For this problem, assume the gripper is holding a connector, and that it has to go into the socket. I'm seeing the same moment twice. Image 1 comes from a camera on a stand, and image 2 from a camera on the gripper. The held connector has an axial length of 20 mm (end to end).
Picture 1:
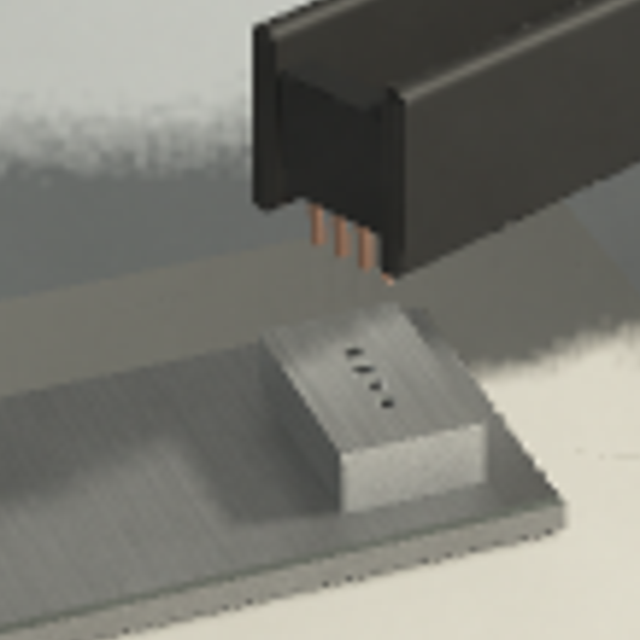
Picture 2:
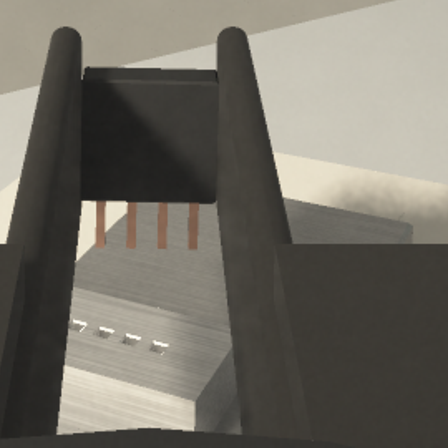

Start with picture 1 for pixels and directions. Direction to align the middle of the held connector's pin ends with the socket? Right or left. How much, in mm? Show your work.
Tip at (353, 261), socket at (368, 376)
Gap along the axis ≈ 12.0 mm
Pushed straight in, it lands at (356, 359)
Its miss has a component of 11.6 px left
Scale that way ≈ 9.68 px/mm
Offset = 11.6 / 9.68 = 1.2 mm
Answer: 1.2 mm right
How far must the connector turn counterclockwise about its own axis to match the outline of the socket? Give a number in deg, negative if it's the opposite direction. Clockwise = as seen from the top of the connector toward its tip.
-24
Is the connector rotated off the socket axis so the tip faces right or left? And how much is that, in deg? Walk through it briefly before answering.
Tip at (353, 261)
20 mm back along its center line: (346, 92)
If it were straight, that would be at (348, 92)
The difference has a component of 2.1 px left
At about 9.98 px/mm, that's 2.1 / 9.98 = 0.2 mm
Its top leans asin(0.2 / 20) = 1° that way, so its tip points right
Answer: 1° right
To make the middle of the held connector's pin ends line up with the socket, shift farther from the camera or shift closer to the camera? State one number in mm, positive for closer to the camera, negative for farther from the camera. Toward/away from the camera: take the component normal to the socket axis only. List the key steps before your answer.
Picture 1: tip at (353, 261), socket at (368, 376)
Picture 2: tip at (146, 246), socket at (116, 336)
Let g be the gap along the axis, d the offset away from picture 1's camera, and s the offset to the right in picture 1
s ≈ -1.2 mm
In picture 1 it looks 12.0 mm out along the axis: 0.85 g + 0.53 d = 12.0
In picture 2 it looks 9.5 mm out along the axis: 0.85 g - 0.36 d - 0.37 s = 9.5
Solving: g = 12.1 mm, d = 3.3 mm
Answer: 3.3
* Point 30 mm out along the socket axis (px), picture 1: (361, 125)
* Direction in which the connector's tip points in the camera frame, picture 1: [-0.01, 0.86, 0.51]
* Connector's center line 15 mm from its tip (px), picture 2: (149, 121)
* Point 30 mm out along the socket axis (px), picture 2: (119, 91)
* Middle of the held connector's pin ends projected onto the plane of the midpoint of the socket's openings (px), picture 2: (144, 343)
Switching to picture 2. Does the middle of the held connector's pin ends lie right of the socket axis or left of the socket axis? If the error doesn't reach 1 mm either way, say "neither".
Right
